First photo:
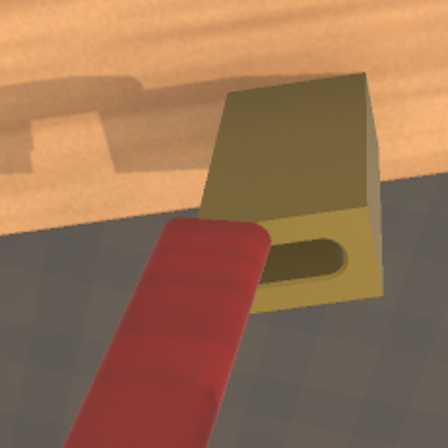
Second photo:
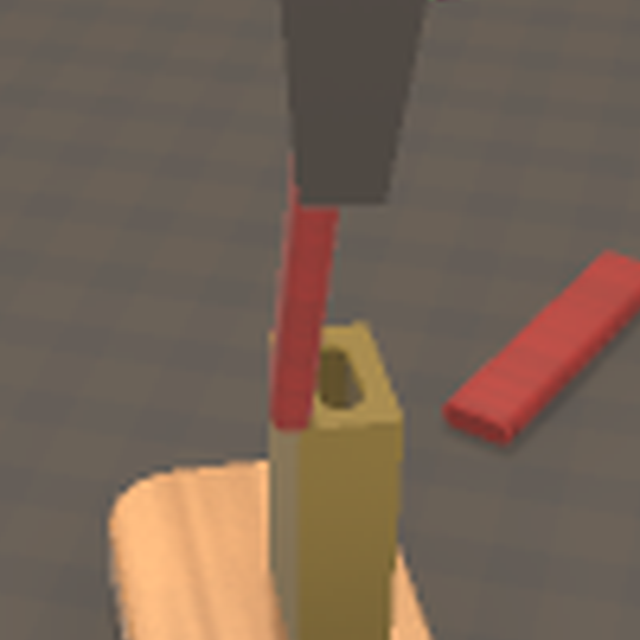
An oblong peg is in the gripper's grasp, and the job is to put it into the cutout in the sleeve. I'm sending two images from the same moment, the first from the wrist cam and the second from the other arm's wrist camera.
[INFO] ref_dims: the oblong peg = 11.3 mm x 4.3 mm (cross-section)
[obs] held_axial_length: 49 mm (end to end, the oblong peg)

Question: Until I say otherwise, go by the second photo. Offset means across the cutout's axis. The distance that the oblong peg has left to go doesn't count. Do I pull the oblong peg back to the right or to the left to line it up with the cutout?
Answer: right
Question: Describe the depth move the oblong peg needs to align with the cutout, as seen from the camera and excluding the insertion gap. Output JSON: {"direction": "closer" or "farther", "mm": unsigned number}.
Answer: {"direction": "farther", "mm": 7}
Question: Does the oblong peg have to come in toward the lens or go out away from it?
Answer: out
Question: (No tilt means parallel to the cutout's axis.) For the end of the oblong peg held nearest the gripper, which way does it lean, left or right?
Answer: right
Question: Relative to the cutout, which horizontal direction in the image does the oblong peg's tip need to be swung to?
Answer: Right
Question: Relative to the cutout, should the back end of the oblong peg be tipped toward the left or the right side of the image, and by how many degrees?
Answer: Toward the left side, 5 degrees
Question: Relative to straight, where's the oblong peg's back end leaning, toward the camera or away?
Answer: It's leaning toward the camera.
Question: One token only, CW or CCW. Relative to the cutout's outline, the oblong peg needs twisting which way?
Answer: CCW
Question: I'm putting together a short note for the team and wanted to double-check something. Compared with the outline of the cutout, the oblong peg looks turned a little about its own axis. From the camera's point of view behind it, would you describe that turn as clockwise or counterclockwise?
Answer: Clockwise
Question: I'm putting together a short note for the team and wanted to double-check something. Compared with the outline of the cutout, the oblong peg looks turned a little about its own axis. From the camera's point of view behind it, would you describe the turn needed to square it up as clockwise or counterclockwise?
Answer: Counterclockwise
